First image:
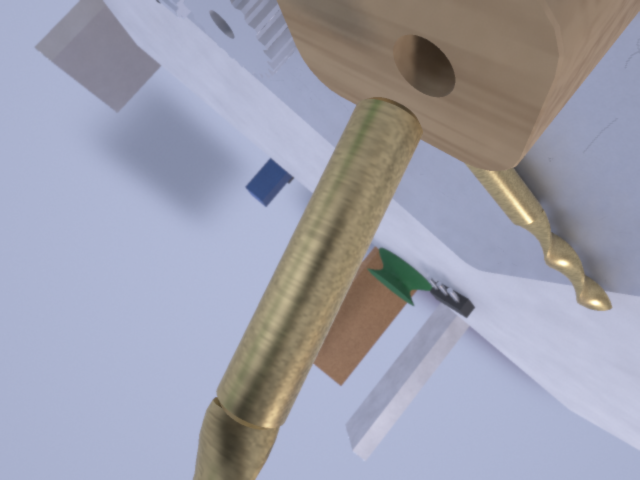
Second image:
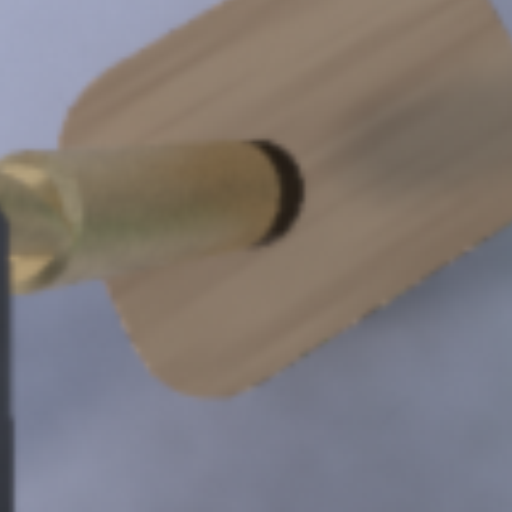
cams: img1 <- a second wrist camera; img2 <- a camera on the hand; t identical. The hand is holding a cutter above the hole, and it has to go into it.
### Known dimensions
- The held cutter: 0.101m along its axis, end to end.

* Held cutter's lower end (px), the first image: (391, 114)
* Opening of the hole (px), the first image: (423, 68)
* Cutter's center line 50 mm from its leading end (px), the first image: (233, 442)
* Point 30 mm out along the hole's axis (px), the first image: (287, 228)
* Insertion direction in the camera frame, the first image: [0.64, -0.77, 0.08]
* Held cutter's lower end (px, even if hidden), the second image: (234, 194)
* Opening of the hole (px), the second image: (253, 193)
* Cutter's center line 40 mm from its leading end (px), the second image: (47, 218)
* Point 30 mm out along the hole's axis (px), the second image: (211, 209)
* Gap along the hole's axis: 8.1 mm
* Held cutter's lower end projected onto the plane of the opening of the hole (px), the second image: (244, 190)
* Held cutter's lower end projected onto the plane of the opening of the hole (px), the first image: (427, 73)
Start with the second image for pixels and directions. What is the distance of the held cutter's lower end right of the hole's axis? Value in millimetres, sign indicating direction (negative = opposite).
-0.9
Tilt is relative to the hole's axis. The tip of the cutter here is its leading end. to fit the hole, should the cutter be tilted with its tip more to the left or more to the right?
left
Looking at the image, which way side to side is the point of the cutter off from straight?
Right
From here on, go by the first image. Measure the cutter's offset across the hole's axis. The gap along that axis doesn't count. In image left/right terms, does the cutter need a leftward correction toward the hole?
Yes
